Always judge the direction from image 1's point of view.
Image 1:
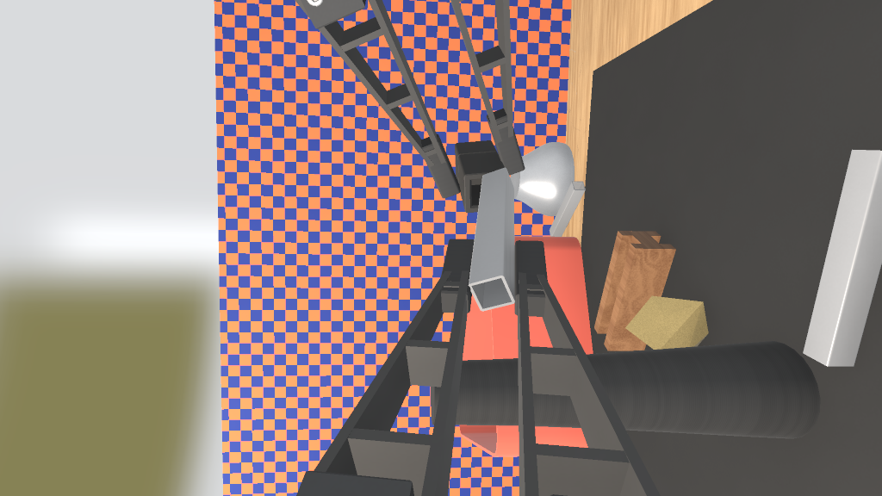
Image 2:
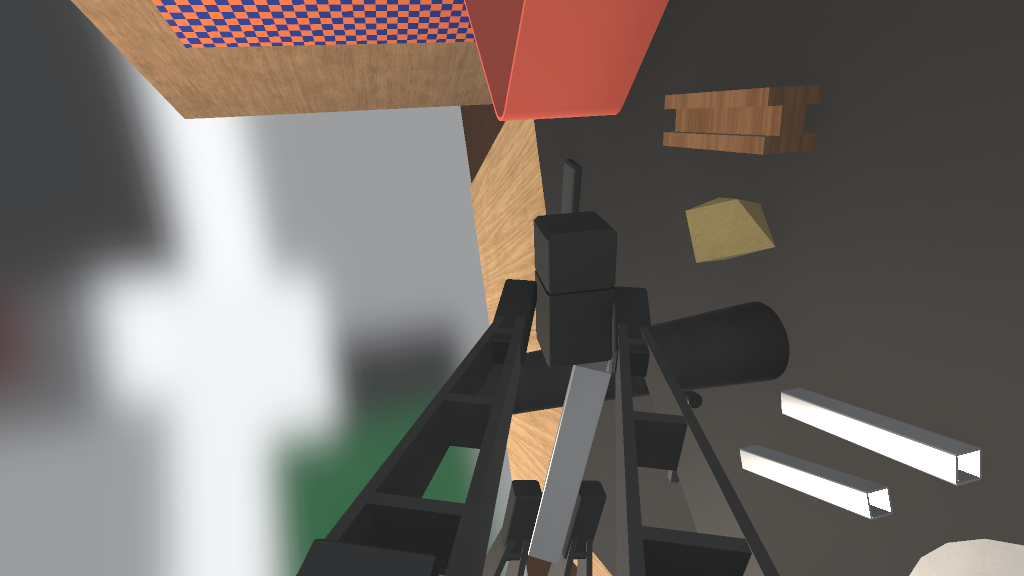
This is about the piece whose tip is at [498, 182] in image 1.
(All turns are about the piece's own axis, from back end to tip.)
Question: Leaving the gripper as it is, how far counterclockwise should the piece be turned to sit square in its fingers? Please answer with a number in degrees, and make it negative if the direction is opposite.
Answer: -21.0
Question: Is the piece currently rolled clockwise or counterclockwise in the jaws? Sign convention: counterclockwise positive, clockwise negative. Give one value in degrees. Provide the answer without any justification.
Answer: 21.0
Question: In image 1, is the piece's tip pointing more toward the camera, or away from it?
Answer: Away
